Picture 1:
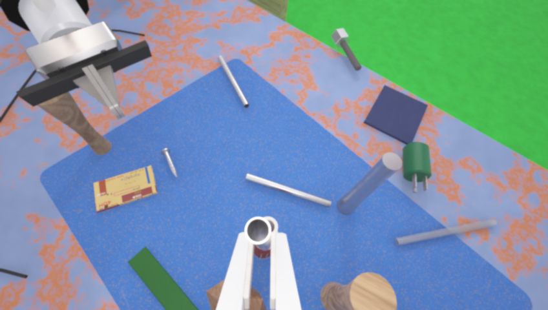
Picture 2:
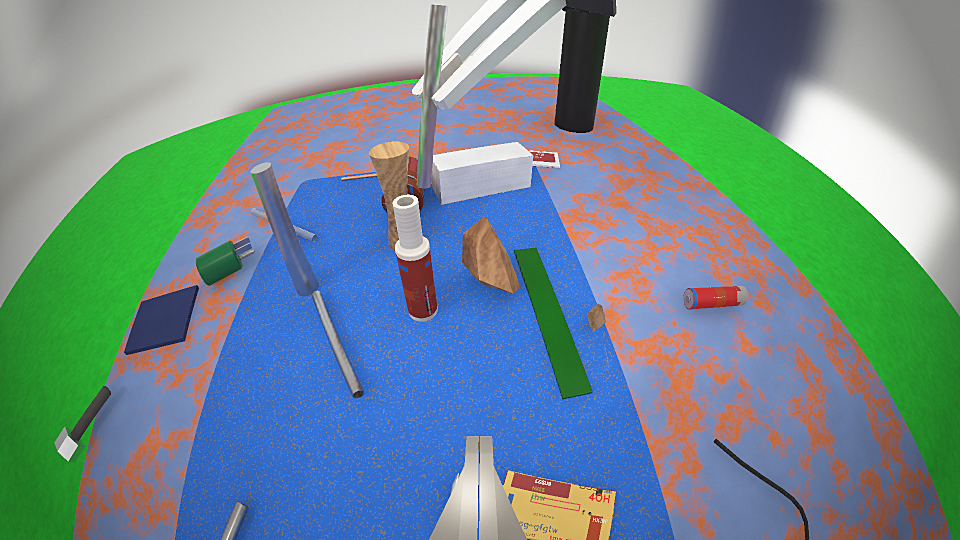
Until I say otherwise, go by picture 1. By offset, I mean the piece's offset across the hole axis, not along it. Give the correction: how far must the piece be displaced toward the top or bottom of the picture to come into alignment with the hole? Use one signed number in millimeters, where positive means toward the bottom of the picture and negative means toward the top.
-13.9 mm
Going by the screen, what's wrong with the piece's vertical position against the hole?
It's low
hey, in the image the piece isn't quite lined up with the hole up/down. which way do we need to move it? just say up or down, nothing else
up
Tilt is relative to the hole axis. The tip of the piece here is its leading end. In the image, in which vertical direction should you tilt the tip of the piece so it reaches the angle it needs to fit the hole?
Down
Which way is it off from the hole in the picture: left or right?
Left
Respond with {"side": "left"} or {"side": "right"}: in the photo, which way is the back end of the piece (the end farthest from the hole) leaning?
{"side": "left"}
